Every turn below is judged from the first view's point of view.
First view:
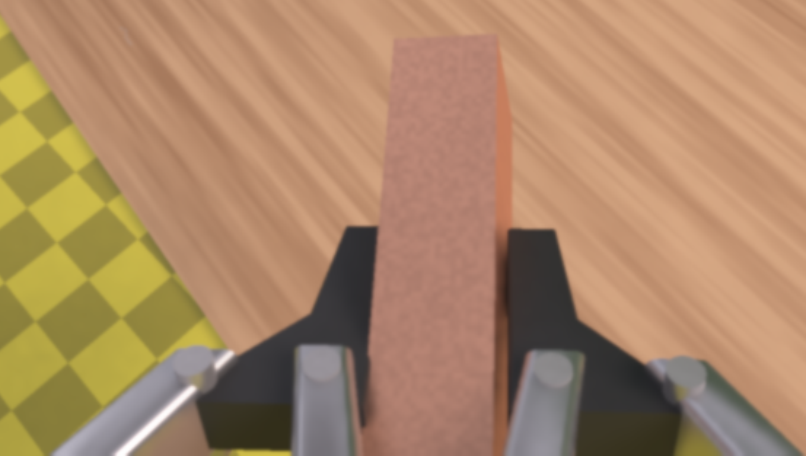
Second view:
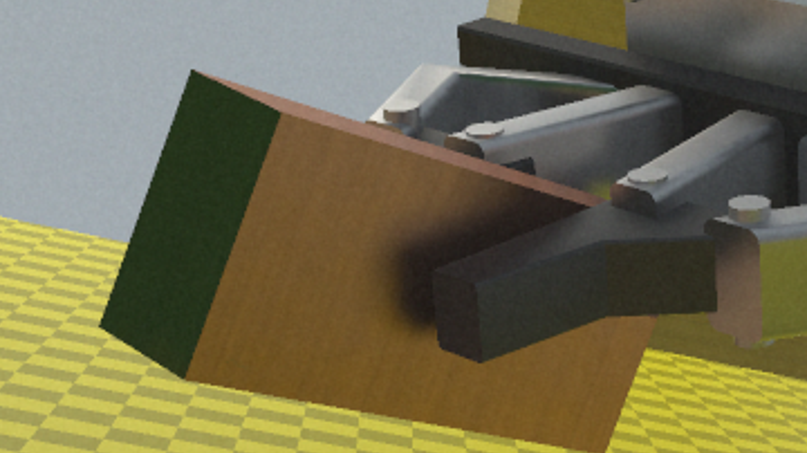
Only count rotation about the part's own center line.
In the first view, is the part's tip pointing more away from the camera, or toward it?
away

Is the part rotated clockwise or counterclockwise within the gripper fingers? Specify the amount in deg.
6° counterclockwise
